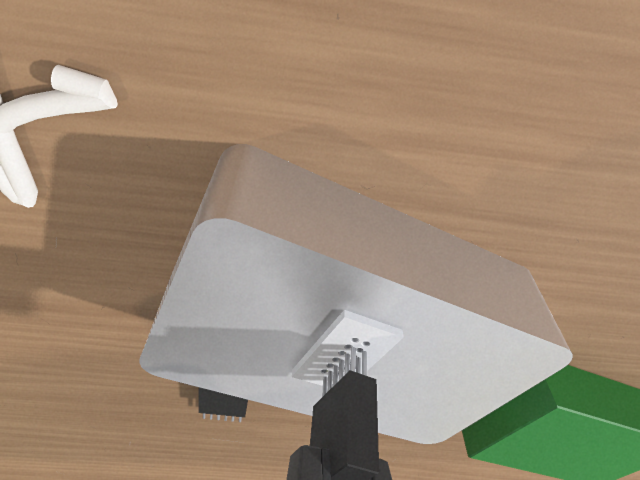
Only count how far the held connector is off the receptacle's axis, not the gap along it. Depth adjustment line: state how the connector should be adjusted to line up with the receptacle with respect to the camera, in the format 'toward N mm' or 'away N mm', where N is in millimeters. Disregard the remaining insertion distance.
toward 2.8 mm
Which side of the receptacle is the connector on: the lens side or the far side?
the far side
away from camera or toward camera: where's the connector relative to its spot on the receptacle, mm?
away from camera, 2.8 mm
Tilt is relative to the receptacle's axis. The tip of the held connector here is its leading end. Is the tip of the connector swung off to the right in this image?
Yes.
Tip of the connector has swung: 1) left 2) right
2
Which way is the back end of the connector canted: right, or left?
It's canted left.
